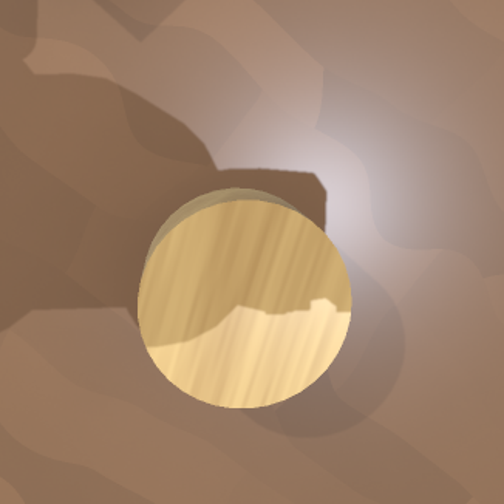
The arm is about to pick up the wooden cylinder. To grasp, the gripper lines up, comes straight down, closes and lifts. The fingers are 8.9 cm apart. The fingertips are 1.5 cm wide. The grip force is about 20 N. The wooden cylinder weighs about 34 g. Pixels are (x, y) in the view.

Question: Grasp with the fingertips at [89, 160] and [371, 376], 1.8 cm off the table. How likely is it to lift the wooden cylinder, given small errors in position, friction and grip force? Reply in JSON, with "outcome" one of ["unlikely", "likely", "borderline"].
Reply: {"outcome": "likely"}
